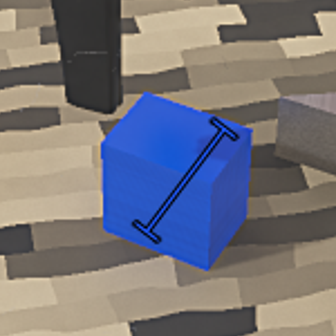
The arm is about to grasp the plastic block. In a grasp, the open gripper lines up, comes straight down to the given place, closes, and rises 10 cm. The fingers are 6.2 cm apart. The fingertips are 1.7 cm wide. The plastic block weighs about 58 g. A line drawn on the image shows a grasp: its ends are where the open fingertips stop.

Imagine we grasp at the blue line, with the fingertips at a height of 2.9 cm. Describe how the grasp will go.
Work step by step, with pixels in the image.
Open fingertips: [146, 231] and [224, 129]
Way in: clear.
The fingers overlap it by 1.5 cm from their tips.
Width at the pads: 3.2 cm
Once gripped, the pads press on it head-on.
Weight: about 58 g
Center of mass: [176, 181], 0.6 cm horizontally from the middle of where it's gripped
The pads can hold that.
Answer: It's held firmly, and lifts cleanly.
